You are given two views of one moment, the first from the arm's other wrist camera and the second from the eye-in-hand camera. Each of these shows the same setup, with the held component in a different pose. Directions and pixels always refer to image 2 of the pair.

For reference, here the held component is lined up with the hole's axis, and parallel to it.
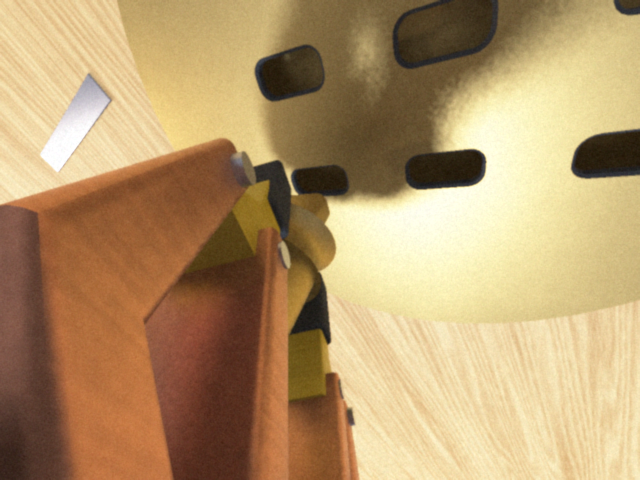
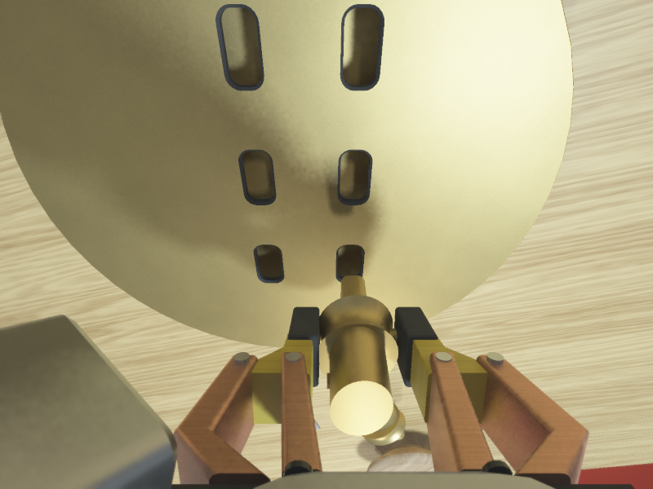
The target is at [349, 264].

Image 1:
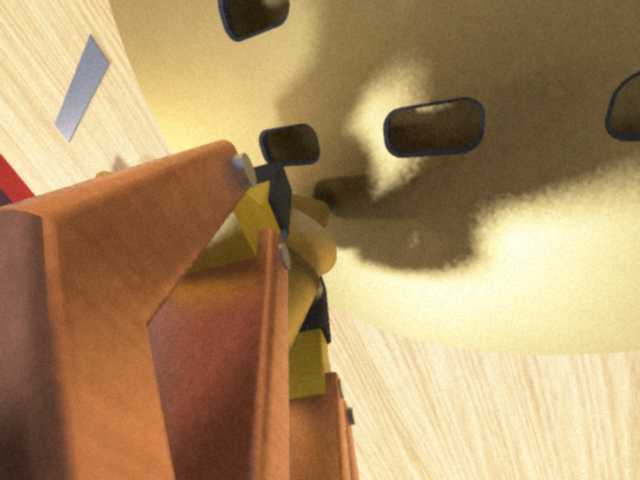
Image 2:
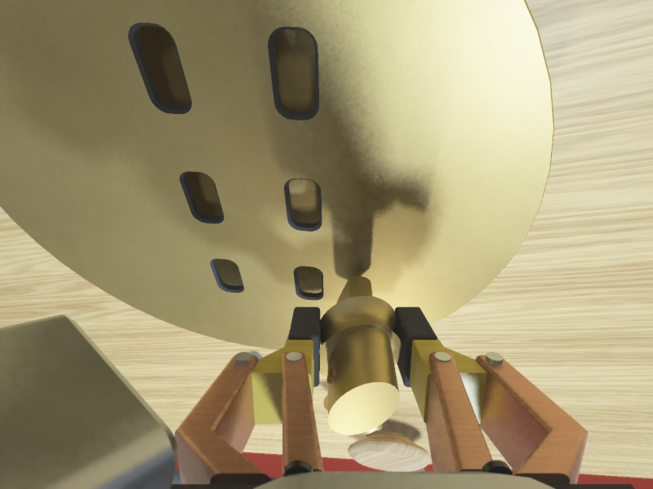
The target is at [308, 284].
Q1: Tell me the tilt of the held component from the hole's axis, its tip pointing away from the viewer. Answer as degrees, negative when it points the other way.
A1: 7.9
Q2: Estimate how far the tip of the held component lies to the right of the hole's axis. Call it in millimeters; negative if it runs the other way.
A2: 20
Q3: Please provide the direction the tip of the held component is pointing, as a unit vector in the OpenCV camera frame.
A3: [0.00, -0.62, 0.79]
